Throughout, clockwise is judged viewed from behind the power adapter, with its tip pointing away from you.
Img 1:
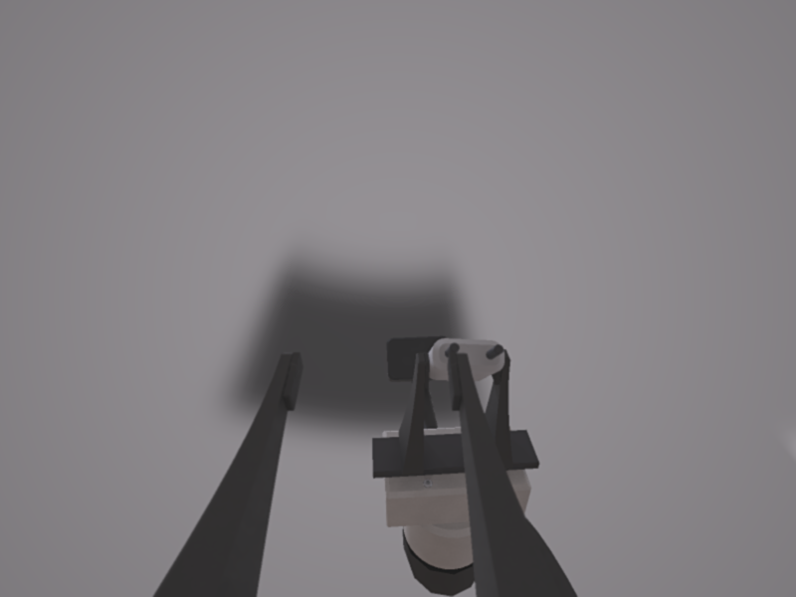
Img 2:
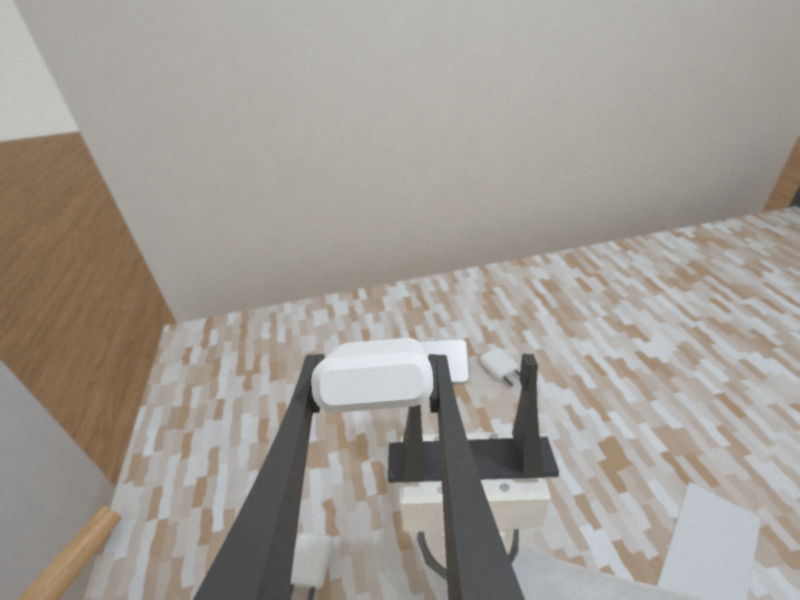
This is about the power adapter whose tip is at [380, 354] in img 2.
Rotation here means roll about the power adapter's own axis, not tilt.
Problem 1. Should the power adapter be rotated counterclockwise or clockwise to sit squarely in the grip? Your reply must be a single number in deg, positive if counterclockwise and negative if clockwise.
-4.8
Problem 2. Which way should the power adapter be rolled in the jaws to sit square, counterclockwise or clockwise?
clockwise
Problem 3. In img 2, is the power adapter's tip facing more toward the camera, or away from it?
away
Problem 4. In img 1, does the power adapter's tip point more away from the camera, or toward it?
toward
